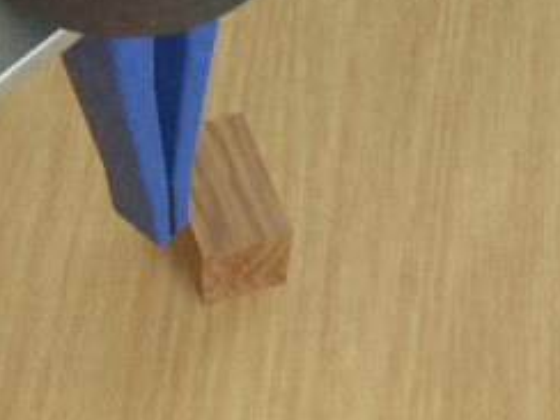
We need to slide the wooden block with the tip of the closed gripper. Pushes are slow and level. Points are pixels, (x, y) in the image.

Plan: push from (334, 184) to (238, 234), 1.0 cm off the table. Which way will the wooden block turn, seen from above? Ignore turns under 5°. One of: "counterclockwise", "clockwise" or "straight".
clockwise
